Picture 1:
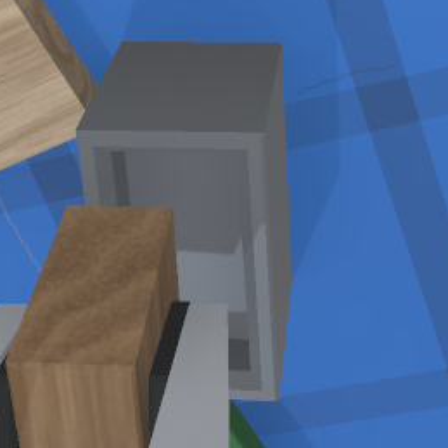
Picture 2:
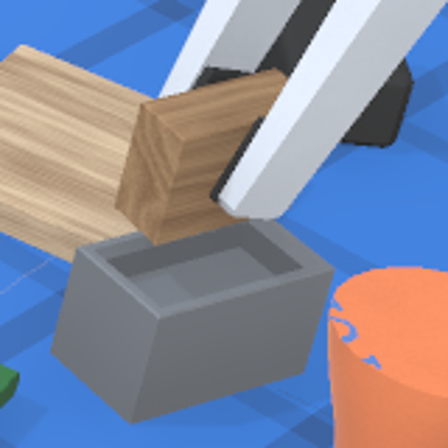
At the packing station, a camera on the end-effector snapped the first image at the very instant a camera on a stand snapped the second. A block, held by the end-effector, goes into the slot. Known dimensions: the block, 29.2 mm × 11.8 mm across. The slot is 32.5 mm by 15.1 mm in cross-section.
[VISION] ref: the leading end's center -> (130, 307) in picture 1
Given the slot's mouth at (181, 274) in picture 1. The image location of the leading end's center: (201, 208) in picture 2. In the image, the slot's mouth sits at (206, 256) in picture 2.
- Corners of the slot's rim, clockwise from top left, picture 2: (106, 252), (249, 214), (306, 260), (162, 300)
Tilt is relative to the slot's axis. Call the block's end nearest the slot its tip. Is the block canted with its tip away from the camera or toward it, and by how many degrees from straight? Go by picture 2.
Tip away from the camera, 3°
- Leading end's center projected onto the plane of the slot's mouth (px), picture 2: (192, 241)
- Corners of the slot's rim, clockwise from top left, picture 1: (107, 158), (234, 161), (249, 380), (132, 375)
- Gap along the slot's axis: 7 mm
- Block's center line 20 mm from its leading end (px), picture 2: (228, 114)
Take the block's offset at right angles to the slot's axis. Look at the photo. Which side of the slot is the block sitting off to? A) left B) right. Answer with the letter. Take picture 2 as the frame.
A
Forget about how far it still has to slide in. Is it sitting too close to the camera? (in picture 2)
No
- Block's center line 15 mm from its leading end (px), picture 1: (101, 417)
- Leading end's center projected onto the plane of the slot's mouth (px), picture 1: (143, 268)
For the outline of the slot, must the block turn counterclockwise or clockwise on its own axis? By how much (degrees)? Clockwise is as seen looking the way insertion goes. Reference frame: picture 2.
Counterclockwise, 1°
